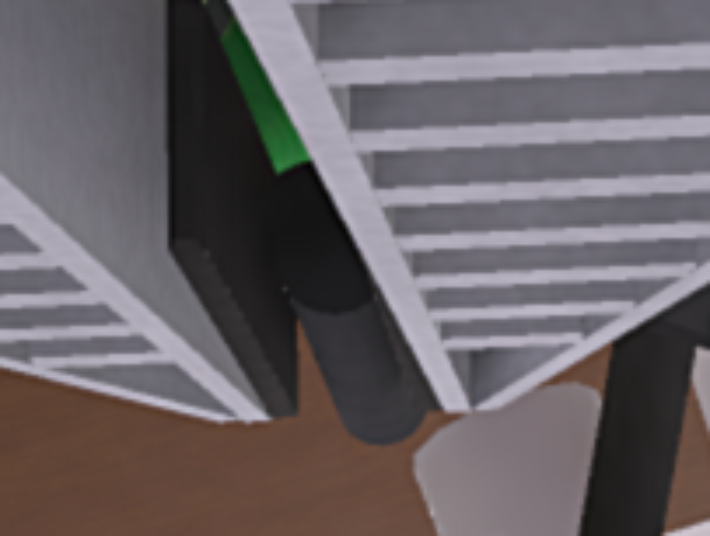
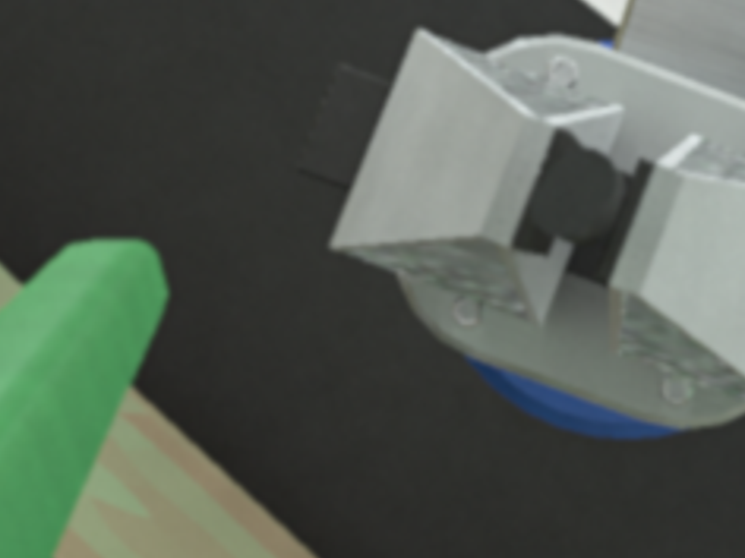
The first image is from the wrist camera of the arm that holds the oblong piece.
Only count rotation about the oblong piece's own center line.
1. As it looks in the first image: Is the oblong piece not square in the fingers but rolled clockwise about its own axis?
no

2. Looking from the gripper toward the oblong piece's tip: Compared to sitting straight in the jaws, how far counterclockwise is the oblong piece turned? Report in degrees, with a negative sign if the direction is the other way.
19

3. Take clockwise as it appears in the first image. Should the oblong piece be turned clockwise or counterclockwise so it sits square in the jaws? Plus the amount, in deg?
19° clockwise

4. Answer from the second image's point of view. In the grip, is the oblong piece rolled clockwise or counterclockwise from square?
clockwise
